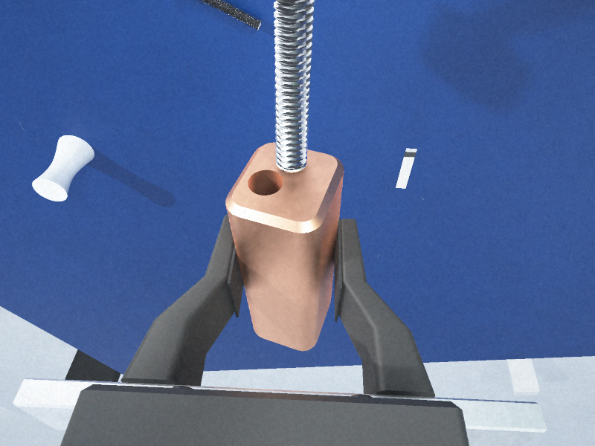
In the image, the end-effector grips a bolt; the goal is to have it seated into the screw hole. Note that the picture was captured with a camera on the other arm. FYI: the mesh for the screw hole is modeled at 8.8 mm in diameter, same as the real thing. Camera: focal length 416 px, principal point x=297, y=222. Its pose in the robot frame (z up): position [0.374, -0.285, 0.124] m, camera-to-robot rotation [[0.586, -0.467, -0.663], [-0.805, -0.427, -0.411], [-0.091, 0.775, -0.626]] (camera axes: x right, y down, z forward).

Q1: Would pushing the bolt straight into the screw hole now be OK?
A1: Not yet. Tilt the bolt's back end 3 degrees left and 5 degrees to the near side, pivoting on its tip. Shift the bolt 7 mm left and 6 mm to the near side. Then slide it straight in.
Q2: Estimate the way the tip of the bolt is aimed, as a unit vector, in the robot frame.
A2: [-0.82, -0.57, 0.08]
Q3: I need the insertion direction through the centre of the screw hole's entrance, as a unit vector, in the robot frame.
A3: [-0.80, -0.60, -0.01]
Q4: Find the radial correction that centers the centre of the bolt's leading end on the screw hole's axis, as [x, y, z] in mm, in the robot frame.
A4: [-3.5, 4.5, 6.7]
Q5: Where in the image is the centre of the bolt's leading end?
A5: x=291, y=163
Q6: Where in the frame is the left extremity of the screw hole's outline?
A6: x=247, y=183
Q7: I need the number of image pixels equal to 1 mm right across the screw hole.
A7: 4.1
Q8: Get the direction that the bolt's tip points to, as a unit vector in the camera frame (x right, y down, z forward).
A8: [-0.02, 0.69, 0.73]
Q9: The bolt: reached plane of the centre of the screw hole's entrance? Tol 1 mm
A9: yes
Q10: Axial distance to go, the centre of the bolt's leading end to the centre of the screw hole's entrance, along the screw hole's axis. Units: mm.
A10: 0 mm
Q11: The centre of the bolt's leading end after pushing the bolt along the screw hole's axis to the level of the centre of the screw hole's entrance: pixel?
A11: x=291, y=164
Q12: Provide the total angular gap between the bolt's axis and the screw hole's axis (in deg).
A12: 5 degrees
